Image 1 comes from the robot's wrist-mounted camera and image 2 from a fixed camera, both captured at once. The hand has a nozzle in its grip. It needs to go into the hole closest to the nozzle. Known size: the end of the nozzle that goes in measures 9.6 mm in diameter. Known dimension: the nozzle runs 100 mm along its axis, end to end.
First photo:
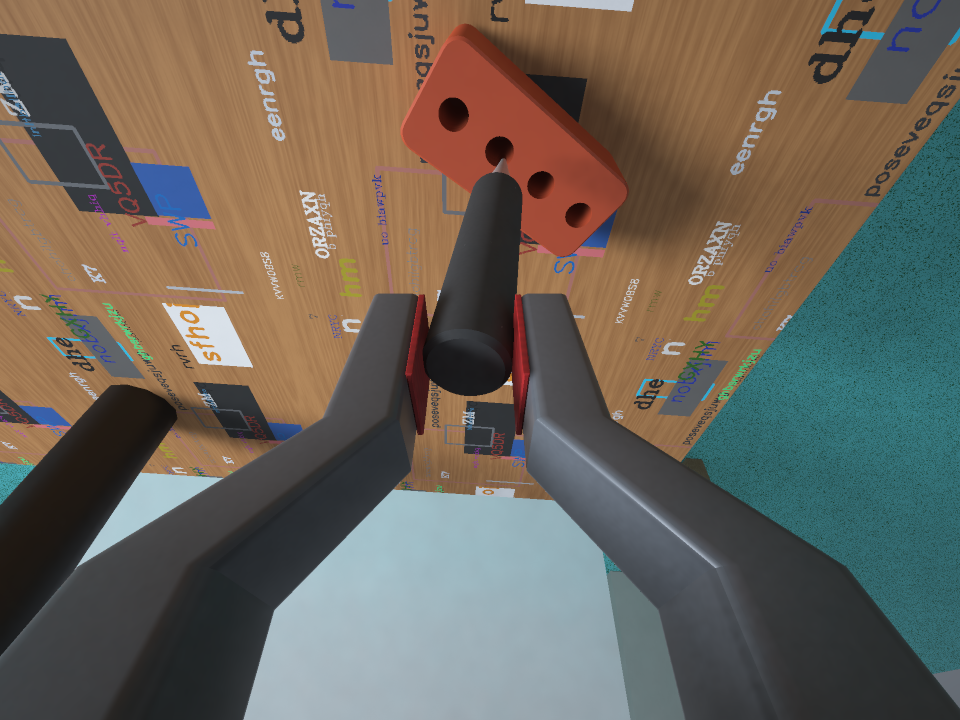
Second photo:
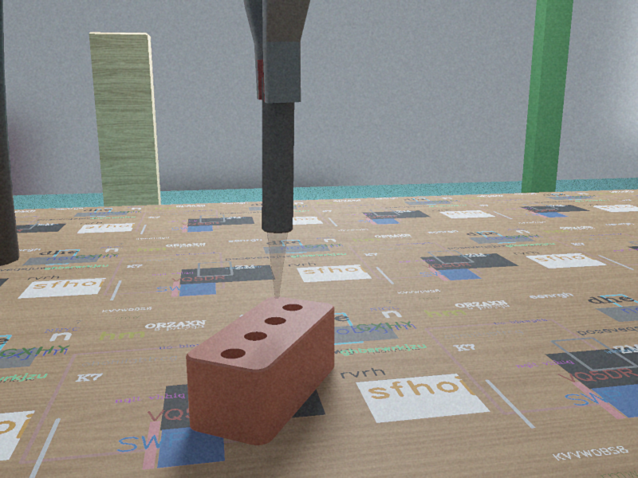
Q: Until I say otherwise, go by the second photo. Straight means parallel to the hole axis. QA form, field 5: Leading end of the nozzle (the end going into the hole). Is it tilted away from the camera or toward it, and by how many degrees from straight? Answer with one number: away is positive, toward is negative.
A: -4°

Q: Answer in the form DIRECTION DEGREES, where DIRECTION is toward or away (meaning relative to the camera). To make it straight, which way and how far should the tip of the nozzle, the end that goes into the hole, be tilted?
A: away 4

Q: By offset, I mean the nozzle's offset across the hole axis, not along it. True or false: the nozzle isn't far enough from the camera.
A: True

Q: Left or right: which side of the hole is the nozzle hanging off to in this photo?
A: right
